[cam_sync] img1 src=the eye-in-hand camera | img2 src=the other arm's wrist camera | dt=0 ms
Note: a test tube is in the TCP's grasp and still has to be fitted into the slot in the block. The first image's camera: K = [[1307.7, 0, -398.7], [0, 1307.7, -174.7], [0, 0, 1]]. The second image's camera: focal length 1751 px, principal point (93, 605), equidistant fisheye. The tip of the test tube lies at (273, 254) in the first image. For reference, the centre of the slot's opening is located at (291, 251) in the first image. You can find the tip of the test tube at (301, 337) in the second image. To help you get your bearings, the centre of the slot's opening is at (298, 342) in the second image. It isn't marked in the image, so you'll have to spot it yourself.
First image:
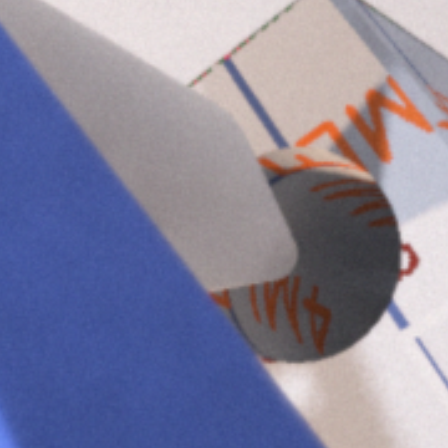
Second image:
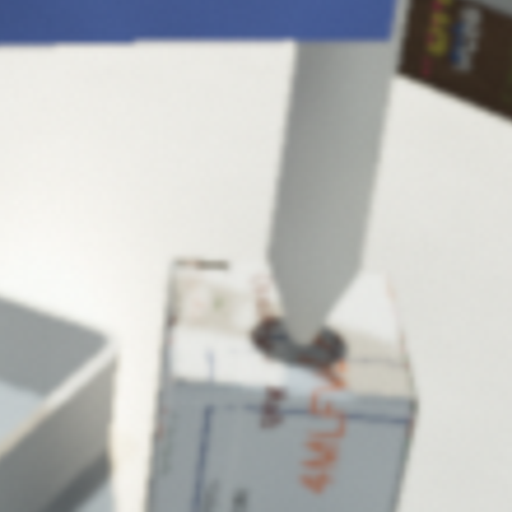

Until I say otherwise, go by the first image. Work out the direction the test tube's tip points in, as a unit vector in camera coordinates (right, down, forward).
[0.80, 0.45, 0.39]

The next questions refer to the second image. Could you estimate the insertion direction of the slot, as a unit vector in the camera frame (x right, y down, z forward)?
[-0.07, 0.77, 0.64]

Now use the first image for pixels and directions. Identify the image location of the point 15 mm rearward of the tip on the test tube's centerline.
(155, 191)

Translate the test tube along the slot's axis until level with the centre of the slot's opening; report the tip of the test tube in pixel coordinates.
(274, 255)

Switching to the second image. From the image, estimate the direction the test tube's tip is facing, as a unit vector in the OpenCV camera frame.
[-0.07, 0.77, 0.64]

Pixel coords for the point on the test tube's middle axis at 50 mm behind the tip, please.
(343, 68)

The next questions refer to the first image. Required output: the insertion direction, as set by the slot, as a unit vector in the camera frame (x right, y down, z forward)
[0.80, 0.45, 0.39]

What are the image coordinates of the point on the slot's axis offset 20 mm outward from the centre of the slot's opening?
(131, 164)

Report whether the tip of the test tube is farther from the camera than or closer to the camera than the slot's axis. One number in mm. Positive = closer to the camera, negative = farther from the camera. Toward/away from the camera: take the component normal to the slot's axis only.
-1

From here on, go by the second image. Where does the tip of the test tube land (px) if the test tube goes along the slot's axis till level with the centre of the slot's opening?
(301, 338)

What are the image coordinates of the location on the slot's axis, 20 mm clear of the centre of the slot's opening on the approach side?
(314, 239)

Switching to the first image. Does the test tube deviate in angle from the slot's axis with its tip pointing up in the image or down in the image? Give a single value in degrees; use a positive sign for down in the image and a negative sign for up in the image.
0

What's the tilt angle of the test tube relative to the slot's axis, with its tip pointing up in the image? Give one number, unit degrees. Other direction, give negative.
0
